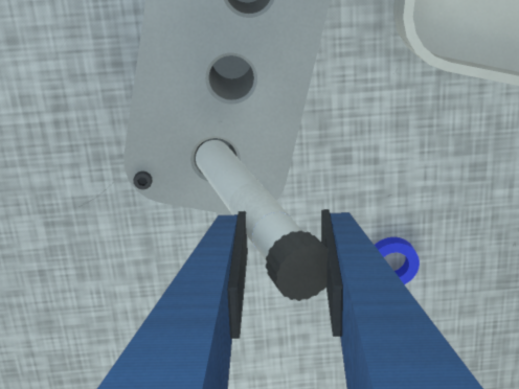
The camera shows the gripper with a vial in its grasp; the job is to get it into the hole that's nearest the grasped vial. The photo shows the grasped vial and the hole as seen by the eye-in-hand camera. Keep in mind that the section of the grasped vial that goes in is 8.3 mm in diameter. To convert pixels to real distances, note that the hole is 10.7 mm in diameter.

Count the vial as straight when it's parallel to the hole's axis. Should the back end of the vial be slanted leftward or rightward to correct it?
It should be slanted leftward.

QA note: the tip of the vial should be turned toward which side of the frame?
Right

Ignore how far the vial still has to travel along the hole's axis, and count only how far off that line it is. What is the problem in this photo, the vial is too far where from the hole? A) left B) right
A

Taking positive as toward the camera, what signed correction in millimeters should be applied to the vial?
-4 mm

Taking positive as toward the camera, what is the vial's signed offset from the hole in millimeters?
+4 mm

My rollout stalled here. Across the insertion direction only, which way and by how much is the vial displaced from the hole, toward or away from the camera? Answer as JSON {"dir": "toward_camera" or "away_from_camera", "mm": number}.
{"dir": "toward_camera", "mm": 4}
